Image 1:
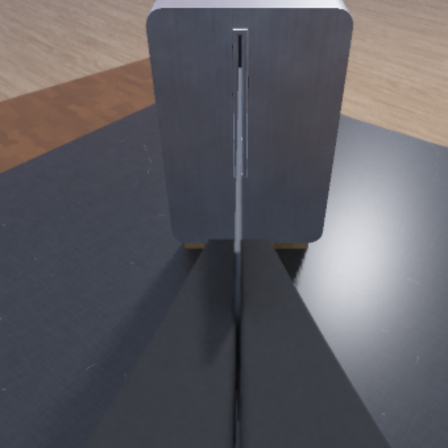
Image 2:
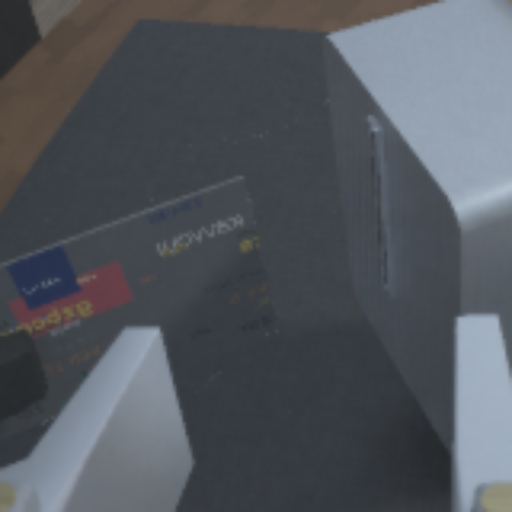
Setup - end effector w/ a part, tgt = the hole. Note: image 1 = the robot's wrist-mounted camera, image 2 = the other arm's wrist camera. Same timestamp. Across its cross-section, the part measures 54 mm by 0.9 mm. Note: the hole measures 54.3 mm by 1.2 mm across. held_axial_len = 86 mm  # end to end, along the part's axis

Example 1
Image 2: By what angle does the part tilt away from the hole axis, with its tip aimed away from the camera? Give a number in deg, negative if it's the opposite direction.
0.1
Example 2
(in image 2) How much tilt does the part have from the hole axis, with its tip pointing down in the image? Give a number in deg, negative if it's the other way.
0.3
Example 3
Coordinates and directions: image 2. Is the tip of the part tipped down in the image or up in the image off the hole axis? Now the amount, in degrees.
down, 0.3°
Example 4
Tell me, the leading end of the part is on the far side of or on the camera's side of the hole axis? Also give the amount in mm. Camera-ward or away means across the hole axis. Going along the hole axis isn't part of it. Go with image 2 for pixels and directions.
0 mm
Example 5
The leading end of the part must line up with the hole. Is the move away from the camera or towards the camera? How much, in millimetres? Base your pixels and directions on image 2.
0 mm
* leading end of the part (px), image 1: x=240, y=149
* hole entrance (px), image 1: x=240, y=111
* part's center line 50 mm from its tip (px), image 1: x=239, y=242
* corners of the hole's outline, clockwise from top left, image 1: x=238, y=39, x=242, y=39, x=242, y=171, x=239, y=171
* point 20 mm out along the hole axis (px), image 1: x=240, y=136
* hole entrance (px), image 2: x=377, y=216
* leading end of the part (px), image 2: x=262, y=260
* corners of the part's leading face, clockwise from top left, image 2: x=244, y=179, x=245, y=182, x=278, y=327, x=277, y=325
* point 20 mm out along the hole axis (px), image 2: x=301, y=245
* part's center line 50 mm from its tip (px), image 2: x=64, y=335
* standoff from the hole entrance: 30 mm
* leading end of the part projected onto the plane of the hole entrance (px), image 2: x=377, y=216
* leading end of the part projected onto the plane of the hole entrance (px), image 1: x=240, y=111
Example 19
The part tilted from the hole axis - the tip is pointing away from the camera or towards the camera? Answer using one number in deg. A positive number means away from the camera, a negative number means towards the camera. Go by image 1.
0.3
